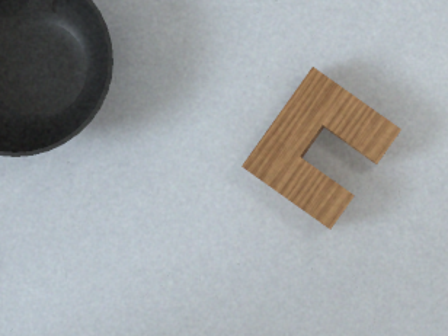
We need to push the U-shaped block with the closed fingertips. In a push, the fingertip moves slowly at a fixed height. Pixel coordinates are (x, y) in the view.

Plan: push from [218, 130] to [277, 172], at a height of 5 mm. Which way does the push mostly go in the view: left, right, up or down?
right

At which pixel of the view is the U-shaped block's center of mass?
[318, 146]

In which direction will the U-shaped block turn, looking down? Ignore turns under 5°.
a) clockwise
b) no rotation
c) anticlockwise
c
